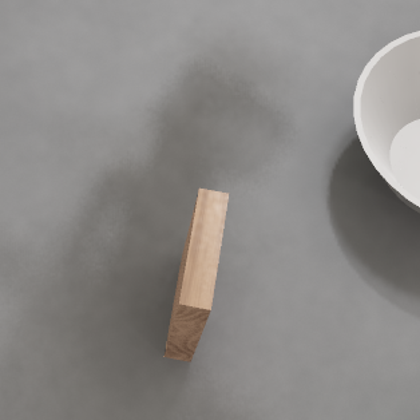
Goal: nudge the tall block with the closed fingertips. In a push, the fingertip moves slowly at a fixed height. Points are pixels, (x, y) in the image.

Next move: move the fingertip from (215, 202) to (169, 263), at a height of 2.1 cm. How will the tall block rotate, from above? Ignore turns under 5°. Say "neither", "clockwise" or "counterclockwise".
counterclockwise

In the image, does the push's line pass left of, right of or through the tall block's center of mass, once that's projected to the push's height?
Left of it

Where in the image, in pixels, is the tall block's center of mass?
(194, 279)

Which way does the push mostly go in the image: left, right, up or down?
down
